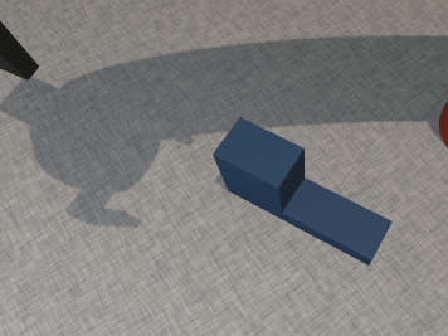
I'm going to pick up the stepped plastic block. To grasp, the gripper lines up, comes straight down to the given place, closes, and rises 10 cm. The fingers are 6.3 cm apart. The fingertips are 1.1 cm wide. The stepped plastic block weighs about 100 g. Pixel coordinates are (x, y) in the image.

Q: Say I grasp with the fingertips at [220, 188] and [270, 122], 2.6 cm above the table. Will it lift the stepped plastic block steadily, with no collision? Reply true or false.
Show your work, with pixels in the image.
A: Way in: clear.
The fingers overlap it by 2.7 cm from their tips.
Width at the pads: 3.2 cm
Once gripped, the pads press on it head-on.
Weight: about 100 g
Center of mass: [283, 185], 3.4 cm horizontally from the middle of where it's gripped
The pads can hold that.
Answer: true
